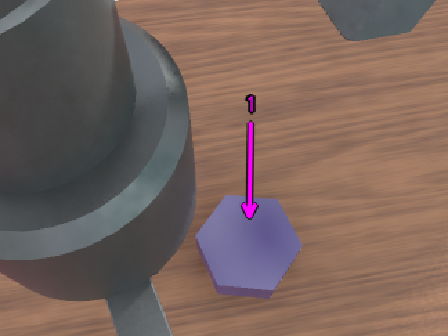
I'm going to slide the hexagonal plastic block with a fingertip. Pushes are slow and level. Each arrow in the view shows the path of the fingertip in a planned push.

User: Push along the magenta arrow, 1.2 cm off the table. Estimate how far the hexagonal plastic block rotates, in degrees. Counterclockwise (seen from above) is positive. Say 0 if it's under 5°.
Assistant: 0

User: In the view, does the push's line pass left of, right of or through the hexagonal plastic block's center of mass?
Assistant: Through it

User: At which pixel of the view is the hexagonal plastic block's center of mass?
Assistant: (247, 246)

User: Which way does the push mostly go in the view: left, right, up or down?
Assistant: down
